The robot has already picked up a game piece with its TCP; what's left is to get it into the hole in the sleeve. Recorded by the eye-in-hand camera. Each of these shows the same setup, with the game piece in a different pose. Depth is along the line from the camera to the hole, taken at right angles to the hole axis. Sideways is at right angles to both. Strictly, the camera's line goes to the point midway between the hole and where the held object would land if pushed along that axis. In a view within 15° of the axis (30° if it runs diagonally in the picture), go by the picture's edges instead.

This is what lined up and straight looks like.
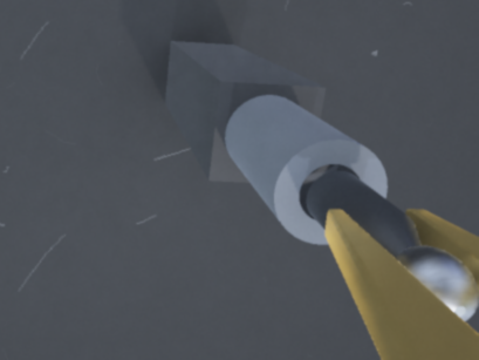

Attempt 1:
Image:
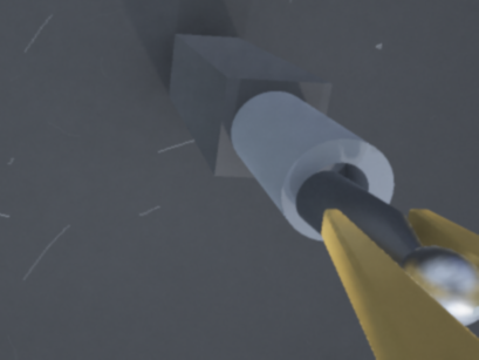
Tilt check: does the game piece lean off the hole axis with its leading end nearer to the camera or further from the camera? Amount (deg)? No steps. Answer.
7° nearer
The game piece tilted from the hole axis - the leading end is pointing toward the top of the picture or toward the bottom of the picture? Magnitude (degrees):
7° down
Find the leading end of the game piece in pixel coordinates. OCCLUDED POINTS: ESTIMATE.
(320,196)

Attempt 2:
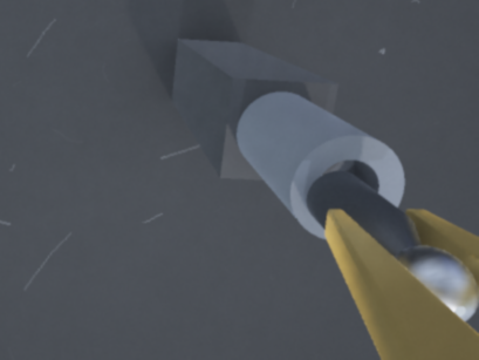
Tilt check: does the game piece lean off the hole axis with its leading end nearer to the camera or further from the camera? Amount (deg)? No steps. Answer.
0°
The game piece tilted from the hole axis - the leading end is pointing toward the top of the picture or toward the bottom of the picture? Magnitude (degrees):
0°
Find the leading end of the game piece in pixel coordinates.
(334,196)

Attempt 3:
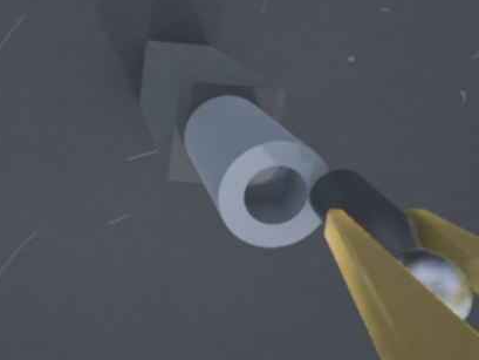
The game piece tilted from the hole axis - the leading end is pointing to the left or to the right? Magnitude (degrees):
4° right
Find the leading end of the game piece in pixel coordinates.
(338,195)

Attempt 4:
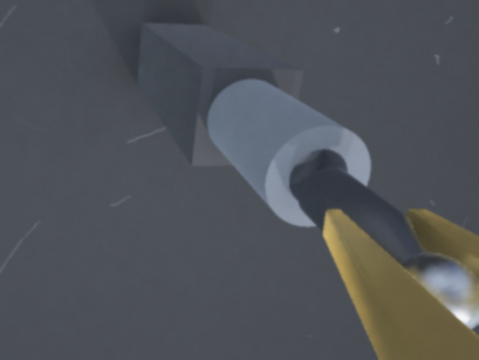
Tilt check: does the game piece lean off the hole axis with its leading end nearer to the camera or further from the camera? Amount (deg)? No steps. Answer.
4° nearer
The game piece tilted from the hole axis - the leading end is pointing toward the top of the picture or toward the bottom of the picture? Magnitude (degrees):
0°
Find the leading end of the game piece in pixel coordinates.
(323,191)

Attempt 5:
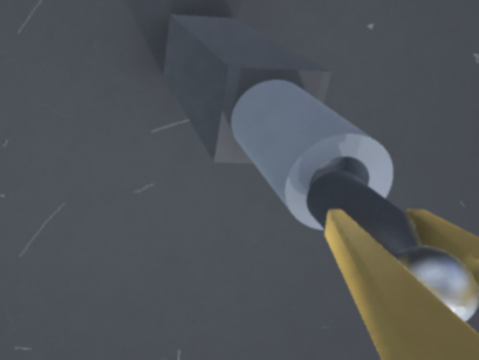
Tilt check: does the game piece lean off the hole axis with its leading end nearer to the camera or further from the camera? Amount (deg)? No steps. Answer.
5° further
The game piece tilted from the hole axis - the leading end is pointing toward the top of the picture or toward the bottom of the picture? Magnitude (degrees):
3° down
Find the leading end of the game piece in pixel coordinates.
(334,196)

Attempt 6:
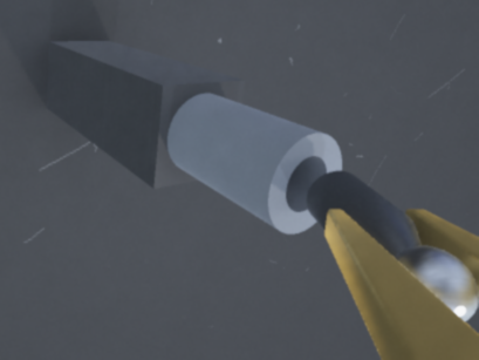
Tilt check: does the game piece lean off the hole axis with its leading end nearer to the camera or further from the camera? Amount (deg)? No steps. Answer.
24° further
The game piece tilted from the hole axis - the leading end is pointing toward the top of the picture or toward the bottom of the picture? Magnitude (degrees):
12° up
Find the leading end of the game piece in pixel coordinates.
(334,196)

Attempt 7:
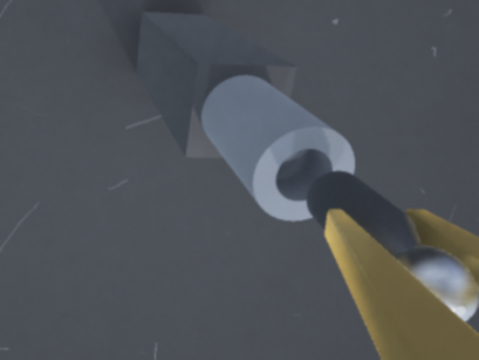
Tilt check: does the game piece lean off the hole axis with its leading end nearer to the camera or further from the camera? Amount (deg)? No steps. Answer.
8° further
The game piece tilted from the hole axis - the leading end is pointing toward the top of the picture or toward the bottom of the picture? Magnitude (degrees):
1° down
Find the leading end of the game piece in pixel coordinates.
(334,196)
